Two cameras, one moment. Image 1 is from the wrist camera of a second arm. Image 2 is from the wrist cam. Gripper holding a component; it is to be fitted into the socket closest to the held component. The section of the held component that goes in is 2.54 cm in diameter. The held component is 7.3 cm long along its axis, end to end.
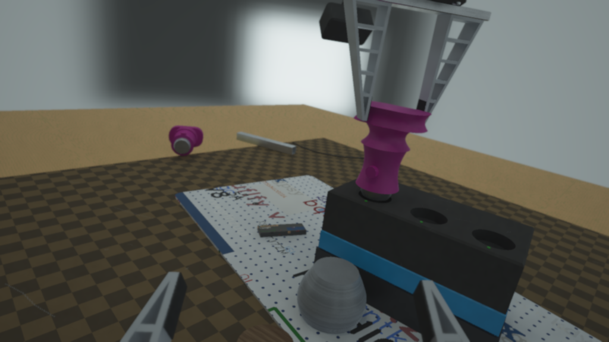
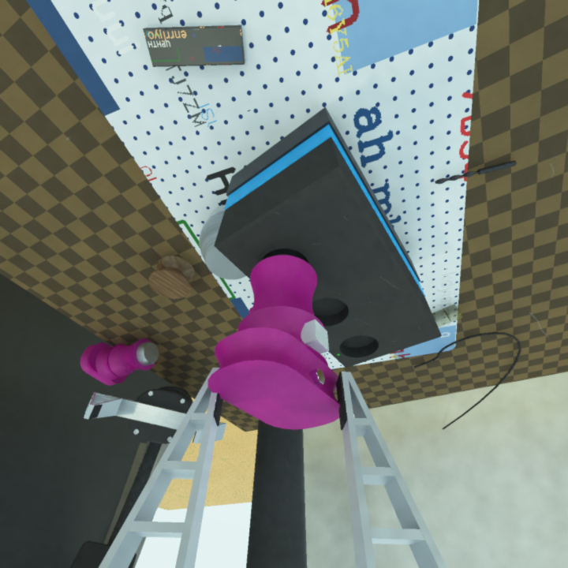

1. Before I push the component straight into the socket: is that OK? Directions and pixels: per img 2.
Yes. It's lined up and straight, so slide it straight in.
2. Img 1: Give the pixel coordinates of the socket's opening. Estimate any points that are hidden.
[375, 196]
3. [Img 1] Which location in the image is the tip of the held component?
[375, 195]
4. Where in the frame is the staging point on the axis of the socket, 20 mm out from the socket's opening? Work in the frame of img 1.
[379, 173]
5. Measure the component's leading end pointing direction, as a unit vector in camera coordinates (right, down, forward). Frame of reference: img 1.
[-0.12, 0.94, 0.33]
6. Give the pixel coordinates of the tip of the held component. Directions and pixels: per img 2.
[283, 270]
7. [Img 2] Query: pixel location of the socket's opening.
[284, 268]
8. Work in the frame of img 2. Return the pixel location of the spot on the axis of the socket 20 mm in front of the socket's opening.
[283, 295]
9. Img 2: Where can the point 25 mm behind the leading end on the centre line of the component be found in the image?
[282, 304]
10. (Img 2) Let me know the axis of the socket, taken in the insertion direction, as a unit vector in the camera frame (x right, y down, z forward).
[0.02, -0.69, 0.73]
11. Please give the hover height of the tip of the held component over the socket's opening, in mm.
1
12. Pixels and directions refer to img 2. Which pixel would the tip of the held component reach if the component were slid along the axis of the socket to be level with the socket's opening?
[284, 268]
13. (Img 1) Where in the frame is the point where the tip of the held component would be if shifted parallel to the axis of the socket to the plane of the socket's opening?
[374, 196]
